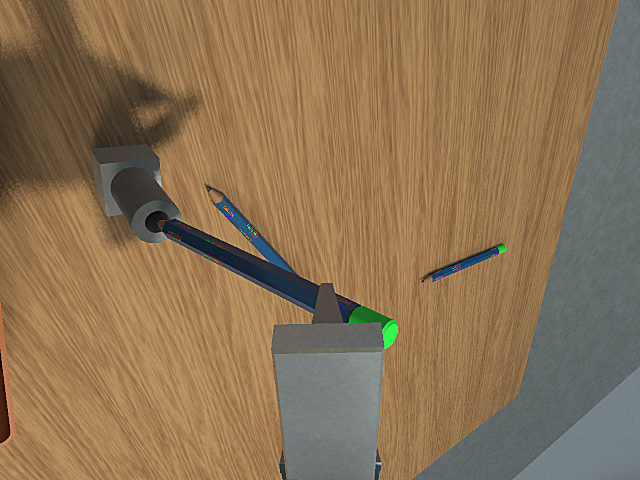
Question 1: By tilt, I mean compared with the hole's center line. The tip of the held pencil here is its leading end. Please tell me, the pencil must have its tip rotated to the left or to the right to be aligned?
To the right.
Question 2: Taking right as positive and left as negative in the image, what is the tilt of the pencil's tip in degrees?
-16°
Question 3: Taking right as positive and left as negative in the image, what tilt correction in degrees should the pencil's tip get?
16°
